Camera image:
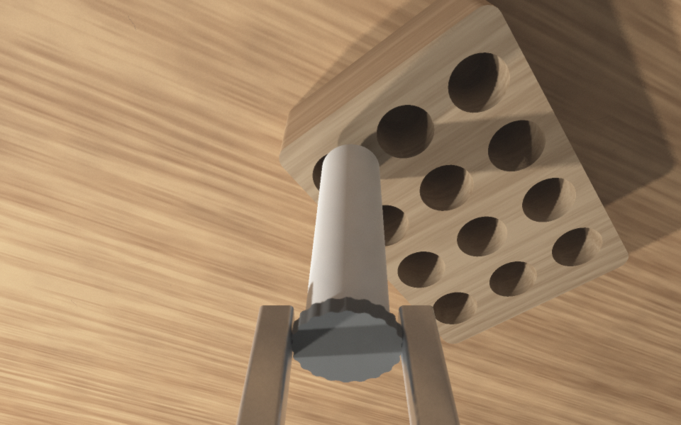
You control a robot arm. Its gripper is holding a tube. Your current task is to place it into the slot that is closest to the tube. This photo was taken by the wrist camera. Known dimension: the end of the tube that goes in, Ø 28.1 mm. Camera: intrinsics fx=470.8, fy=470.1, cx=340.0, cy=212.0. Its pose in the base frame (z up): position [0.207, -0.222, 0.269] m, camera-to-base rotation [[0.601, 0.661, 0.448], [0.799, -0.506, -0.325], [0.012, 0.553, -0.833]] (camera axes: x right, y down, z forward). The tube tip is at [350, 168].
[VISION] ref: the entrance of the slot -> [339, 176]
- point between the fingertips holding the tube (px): [346, 315]
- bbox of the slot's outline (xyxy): [312, 151, 367, 199]
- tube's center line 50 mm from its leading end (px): [349, 232]
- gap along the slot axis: 10.3 mm
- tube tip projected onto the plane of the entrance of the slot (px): [350, 158]
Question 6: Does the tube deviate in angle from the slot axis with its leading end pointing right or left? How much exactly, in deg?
right, 3°
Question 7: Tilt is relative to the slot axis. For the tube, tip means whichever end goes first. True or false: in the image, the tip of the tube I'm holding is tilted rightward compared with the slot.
True
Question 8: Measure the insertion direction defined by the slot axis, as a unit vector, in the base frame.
[0.00, 0.00, -1.00]
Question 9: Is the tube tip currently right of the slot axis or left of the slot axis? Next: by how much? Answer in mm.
right, 5.8 mm
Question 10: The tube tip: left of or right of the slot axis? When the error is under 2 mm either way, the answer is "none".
right
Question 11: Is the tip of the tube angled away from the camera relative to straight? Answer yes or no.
no
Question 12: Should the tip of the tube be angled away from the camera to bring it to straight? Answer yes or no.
yes
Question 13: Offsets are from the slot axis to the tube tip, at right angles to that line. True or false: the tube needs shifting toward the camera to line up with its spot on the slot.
False
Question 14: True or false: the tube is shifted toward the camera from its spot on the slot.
True
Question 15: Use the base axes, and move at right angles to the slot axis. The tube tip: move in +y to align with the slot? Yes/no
no
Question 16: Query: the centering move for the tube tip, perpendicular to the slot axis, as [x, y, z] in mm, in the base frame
[4.8, -10.3, 0.0]
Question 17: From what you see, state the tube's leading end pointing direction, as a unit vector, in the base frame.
[-0.02, 0.06, -1.00]
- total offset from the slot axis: 11.3 mm
